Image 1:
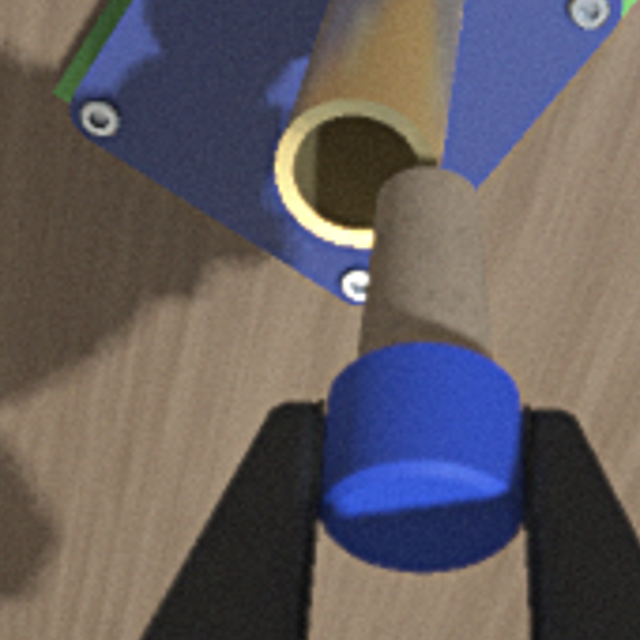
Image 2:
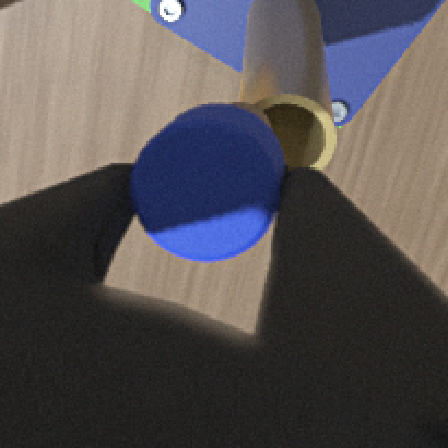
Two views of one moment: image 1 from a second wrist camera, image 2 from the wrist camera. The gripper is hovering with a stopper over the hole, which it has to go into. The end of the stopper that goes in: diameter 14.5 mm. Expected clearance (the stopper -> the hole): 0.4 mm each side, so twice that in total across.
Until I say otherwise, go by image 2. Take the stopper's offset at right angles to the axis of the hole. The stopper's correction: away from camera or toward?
Away from the camera.
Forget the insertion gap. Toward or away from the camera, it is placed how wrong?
Too much toward the camera
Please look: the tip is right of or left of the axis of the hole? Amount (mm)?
9 mm left
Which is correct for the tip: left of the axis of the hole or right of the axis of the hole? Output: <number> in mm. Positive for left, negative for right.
9
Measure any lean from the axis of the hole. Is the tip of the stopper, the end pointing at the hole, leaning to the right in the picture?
Yes
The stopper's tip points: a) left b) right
b
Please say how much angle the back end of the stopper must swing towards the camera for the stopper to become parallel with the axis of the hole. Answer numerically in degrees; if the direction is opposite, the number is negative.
-16
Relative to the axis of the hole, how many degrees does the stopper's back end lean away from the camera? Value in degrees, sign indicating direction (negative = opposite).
-16
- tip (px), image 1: (428, 204)
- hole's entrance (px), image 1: (357, 175)
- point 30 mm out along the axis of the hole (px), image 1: (323, 313)
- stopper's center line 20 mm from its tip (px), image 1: (425, 335)
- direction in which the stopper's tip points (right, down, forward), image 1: [-0.01, -0.80, 0.60]
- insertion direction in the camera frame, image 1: [0.03, -0.59, 0.81]
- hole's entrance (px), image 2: (286, 139)
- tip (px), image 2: (240, 133)
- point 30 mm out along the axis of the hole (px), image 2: (287, 225)
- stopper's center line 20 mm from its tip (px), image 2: (226, 155)
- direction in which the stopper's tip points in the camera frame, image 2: [-0.02, -0.22, 0.98]
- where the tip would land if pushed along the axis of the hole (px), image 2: (240, 129)
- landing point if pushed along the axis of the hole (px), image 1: (429, 196)
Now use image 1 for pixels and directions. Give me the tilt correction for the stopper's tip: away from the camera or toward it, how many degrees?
Away from the camera, 16°
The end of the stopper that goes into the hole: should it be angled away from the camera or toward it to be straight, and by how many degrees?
Away from the camera, 16°
